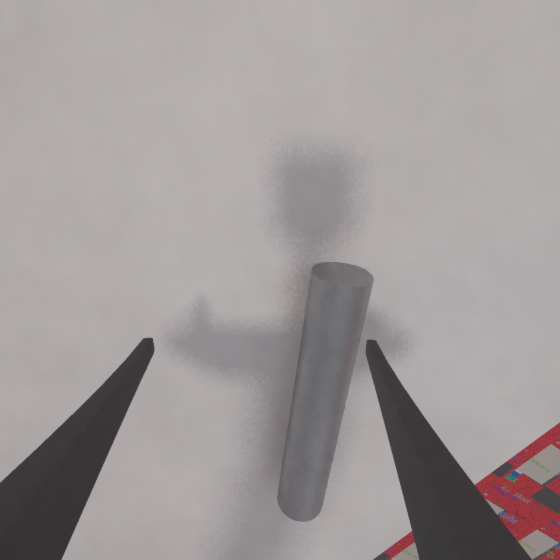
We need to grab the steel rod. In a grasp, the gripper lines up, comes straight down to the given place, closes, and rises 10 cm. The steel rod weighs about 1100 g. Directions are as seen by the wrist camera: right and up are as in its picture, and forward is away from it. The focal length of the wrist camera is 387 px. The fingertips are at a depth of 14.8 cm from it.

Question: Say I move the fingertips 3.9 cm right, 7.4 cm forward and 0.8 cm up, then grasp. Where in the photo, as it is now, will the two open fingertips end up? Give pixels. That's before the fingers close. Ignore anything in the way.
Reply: (264, 308) and (406, 309)

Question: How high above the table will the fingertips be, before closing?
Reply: 0.7 cm

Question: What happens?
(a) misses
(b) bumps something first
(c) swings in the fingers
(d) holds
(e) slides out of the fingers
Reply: c

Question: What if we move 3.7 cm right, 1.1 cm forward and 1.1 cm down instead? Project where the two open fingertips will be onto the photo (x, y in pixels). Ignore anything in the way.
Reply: (252, 366) and (451, 367)

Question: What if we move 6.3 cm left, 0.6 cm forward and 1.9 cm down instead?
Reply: (1, 390) and (203, 392)

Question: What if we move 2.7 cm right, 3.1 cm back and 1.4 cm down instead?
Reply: (208, 409) and (478, 412)
